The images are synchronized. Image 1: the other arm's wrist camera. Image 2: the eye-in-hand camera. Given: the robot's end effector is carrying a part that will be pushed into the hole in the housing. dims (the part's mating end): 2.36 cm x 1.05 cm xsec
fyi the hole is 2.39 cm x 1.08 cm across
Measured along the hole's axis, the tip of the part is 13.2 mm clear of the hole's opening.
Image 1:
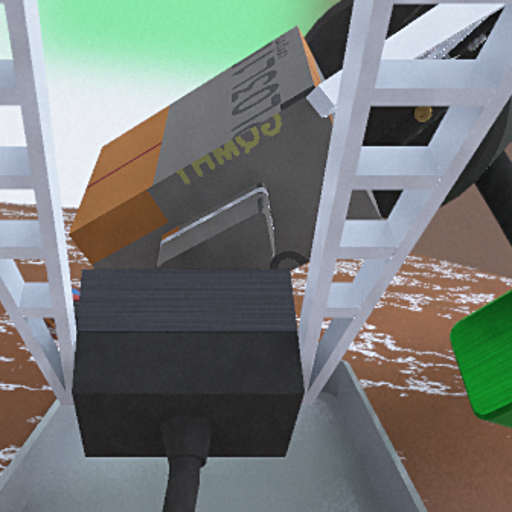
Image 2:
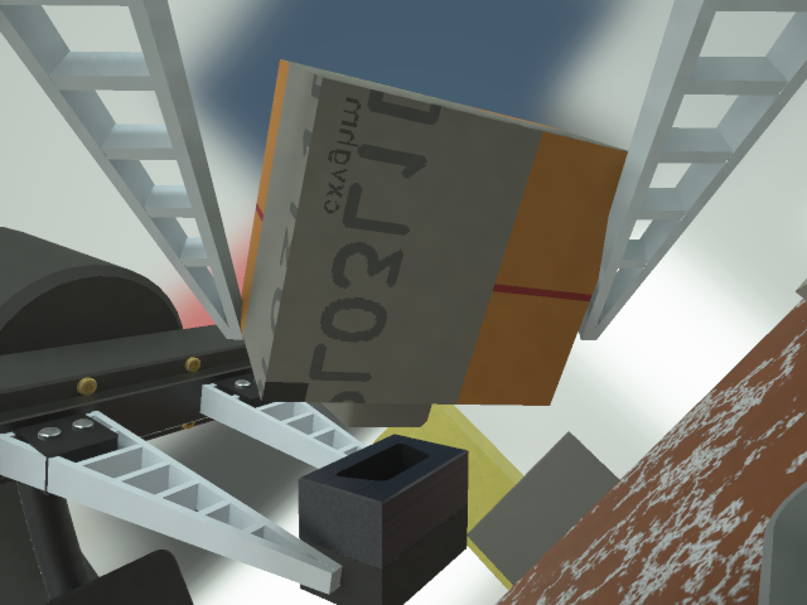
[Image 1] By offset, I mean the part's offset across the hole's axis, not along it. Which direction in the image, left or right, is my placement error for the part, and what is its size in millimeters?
Right, 7 mm
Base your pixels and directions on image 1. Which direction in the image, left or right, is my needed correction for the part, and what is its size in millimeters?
Left, 7 mm
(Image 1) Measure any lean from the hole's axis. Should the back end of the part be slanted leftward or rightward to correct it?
It should be slanted leftward.
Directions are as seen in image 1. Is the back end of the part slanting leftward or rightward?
It slants rightward.
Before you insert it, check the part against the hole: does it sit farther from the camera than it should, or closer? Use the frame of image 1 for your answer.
Farther
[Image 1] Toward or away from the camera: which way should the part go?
Toward the camera
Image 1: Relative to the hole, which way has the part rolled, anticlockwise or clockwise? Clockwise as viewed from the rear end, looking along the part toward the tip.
clockwise
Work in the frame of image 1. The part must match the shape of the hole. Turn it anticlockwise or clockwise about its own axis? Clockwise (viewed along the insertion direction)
anticlockwise
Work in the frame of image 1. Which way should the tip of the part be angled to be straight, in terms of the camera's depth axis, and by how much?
Away from the camera, 20°
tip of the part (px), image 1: (222, 259)
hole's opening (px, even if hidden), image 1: (184, 306)
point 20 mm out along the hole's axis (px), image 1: (183, 223)
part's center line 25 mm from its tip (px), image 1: (223, 202)
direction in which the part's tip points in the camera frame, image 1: [-0.07, 0.60, -0.79]
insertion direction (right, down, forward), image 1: [0.00, 0.84, -0.55]
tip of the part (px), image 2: (378, 412)
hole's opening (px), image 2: (388, 462)
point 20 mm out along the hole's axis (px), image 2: (388, 371)
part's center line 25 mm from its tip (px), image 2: (408, 299)
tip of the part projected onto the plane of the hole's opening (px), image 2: (378, 476)
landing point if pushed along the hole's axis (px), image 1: (225, 315)
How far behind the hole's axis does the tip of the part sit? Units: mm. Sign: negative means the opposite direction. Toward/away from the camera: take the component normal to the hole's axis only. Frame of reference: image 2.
-7
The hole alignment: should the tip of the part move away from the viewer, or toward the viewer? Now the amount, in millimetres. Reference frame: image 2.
7 mm away
